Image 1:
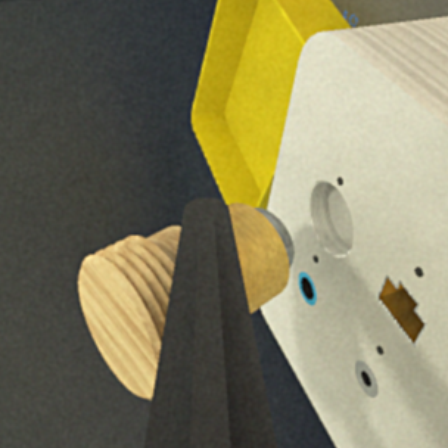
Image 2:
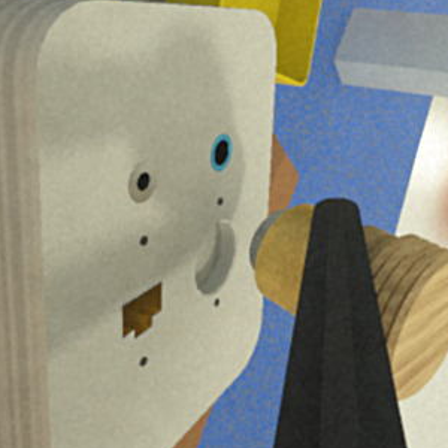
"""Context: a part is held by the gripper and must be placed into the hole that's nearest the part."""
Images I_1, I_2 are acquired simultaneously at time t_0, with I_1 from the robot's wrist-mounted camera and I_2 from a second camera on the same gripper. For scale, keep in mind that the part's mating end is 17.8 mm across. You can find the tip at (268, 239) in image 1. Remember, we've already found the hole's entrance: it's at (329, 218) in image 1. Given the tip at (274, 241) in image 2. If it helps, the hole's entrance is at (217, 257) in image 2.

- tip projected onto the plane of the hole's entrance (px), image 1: (316, 227)
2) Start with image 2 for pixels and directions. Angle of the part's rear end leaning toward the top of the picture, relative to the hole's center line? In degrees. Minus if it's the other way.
-11.9
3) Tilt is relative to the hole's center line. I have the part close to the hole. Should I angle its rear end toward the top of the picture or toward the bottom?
Top
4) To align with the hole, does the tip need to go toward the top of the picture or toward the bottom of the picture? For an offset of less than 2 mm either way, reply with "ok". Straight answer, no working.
down
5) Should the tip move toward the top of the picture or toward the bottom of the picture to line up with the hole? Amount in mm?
7.4 mm down
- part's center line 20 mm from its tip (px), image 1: (209, 274)
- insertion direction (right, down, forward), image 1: [0.93, -0.17, 0.34]
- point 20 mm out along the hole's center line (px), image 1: (257, 237)
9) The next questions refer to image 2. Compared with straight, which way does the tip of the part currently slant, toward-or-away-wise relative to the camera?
Away from the camera
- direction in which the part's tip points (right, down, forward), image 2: [-0.75, -0.26, 0.60]
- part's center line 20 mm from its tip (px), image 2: (335, 275)
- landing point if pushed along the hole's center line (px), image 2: (226, 229)
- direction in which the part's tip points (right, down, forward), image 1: [0.76, -0.29, 0.59]
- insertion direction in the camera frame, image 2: [-0.92, -0.15, 0.35]
